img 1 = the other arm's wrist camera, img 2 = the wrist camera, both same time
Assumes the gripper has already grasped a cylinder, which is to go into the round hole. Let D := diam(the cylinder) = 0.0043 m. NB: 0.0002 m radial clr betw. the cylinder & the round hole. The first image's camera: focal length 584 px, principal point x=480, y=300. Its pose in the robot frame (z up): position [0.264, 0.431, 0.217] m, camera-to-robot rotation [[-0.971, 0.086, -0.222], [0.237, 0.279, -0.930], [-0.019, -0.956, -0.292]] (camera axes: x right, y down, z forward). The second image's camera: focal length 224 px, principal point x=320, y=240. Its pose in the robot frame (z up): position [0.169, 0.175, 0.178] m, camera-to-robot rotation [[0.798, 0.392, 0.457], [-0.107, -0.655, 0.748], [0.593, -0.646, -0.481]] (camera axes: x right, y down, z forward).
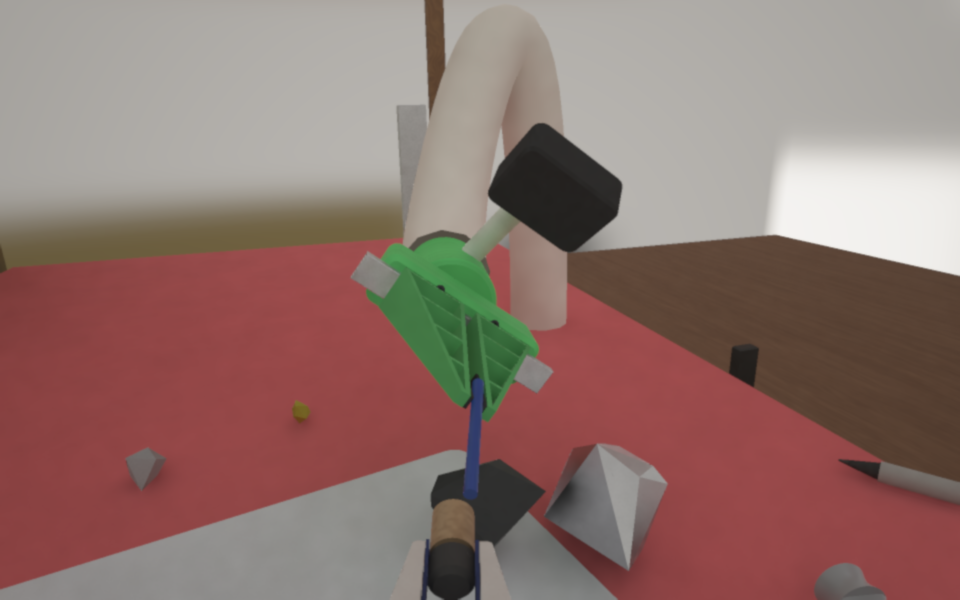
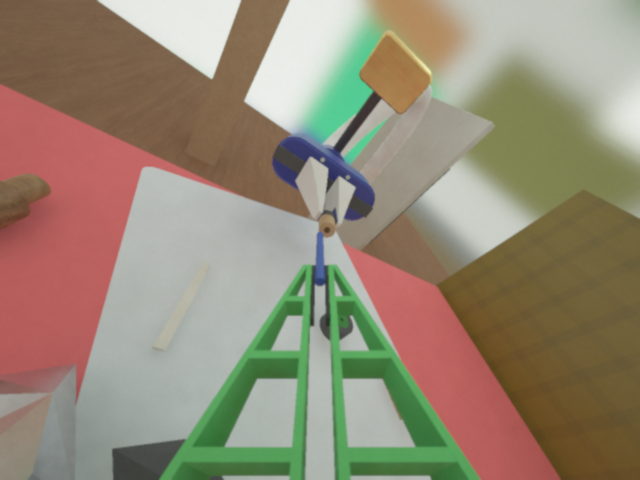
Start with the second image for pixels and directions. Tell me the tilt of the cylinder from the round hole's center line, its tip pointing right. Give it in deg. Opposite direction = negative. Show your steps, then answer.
Tip at x=319, y=234
50 mm back along its center line: x=319, y=275
If it were straight, that would be at x=319, y=286
The difference has a component of 1.2 px right
At about 2.27 px/mm, that's 1.2 / 2.27 = 0.5 mm
Its rear end leans asin(0.5 / 50) = 1° that way, so its tip points left
Answer: -1
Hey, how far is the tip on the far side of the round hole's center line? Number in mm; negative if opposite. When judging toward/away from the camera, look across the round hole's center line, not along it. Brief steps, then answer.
The second image: tip at x=319, y=234, round hole at x=327, y=230
The first image: tip at x=470, y=494, round hole at x=453, y=515
Let g be the gap along the axis, d the offset away from the second image's camera, and s the offset to the right in the second image
s ≈ -4.7 mm
In the second image it looks 2.7 mm out along the axis: 0.45 g + 0.89 d + 0.03 s = 2.7
In the first image it looks 6.1 mm out along the axis: 0.68 g - 0.6 d + 0.41 s = 6.1
Solving: g = 10.1 mm, d = -1.9 mm
Answer: -1.9
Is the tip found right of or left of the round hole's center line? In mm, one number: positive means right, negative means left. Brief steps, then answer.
Tip at x=319, y=234, round hole at x=327, y=230
Gap along the axis ≈ 10.1 mm
Pushed straight in, it lands at x=320, y=227
Its miss has a component of 6.9 px left
Scale that way ≈ 1.47 px/mm
Offset = 6.9 / 1.47 = 4.7 mm
Answer: -4.7
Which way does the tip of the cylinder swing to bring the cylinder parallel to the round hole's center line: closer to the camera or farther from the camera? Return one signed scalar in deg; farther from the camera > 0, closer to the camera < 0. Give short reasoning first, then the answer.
Tip at x=319, y=234
50 mm back along its center line: x=319, y=275
If it were straight, that would be at x=319, y=286
The difference has a component of 10.4 px closer to the camera
At about 1.79 px/mm, that's 10.4 / 1.79 = 5.8 mm
Its rear end leans asin(5.8 / 50) = 7° that way, so its tip points farther from the camera
Answer: -7
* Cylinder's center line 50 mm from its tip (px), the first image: x=477, y=391
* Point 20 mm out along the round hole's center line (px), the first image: x=454, y=469
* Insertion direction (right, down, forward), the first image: [0.02, 0.39, -0.92]
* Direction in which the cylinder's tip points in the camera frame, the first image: [-0.04, 0.48, -0.88]
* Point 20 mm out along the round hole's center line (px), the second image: x=327, y=244
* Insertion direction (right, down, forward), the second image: [0.01, -0.48, 0.87]
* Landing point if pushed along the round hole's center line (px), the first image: x=470, y=519
